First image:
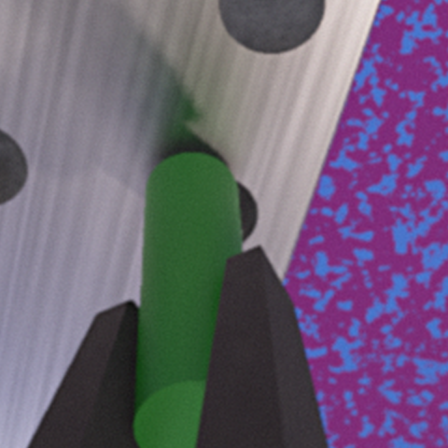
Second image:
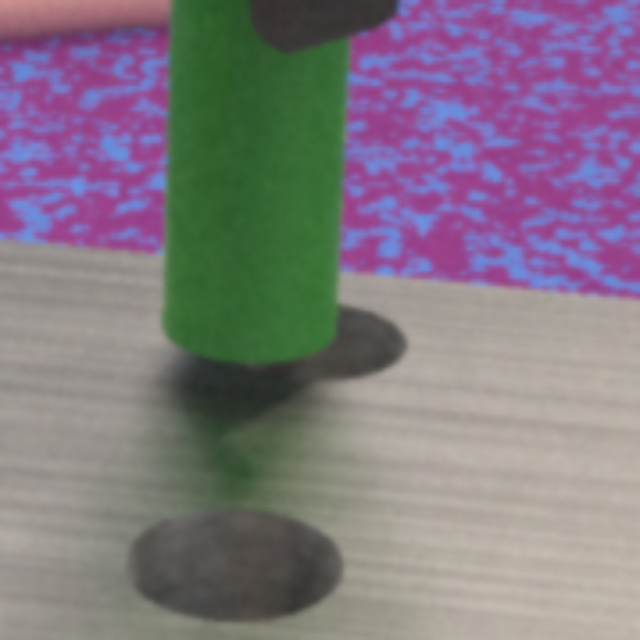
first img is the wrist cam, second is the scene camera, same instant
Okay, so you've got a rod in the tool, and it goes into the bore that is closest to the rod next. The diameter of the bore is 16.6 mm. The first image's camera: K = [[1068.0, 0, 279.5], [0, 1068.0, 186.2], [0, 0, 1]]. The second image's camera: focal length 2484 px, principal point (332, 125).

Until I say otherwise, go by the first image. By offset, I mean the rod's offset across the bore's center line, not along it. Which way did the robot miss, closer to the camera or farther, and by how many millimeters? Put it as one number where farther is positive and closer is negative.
-6.2 mm
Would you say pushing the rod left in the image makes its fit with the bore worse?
Yes
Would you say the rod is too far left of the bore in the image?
Yes
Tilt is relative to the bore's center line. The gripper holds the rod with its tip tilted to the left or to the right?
The tip is tilted to the left.
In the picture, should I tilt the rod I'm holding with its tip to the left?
No
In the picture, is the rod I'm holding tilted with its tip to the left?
Yes
